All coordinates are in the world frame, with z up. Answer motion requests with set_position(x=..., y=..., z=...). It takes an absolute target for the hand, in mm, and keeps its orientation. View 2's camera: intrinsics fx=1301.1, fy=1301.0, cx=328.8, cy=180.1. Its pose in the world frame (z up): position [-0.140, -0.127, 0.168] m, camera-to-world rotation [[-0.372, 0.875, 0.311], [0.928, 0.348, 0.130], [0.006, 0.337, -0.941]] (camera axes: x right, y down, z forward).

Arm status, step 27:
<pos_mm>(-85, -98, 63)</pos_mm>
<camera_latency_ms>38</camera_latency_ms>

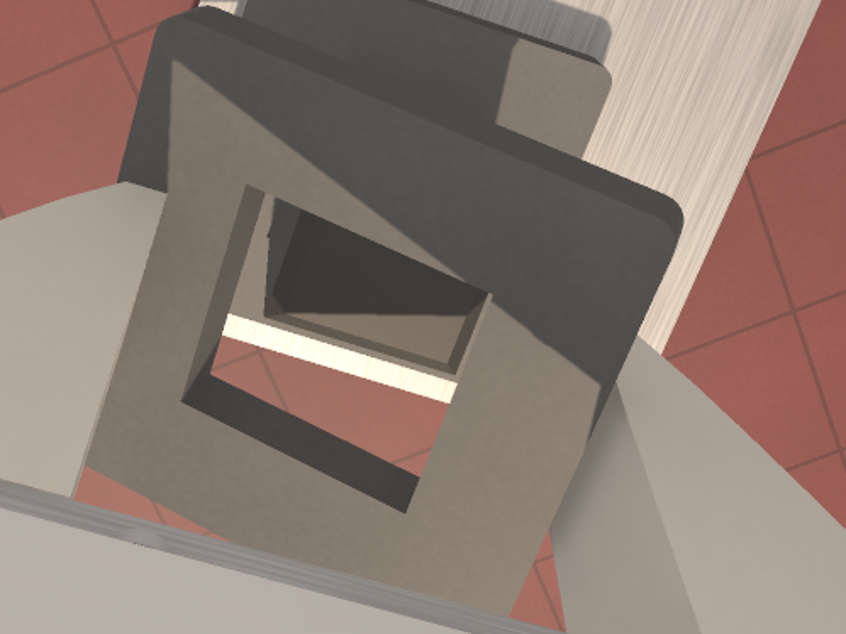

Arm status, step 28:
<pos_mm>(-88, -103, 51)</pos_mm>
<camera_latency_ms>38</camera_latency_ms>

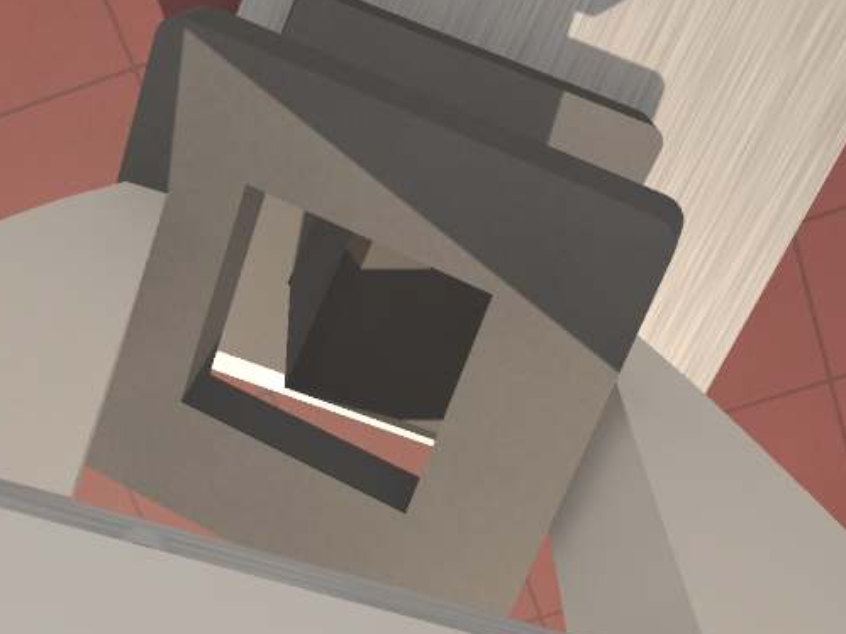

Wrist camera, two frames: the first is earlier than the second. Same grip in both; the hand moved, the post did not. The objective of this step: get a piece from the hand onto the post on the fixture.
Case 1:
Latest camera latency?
38 ms
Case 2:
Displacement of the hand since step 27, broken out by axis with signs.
(-3, -5, -12)
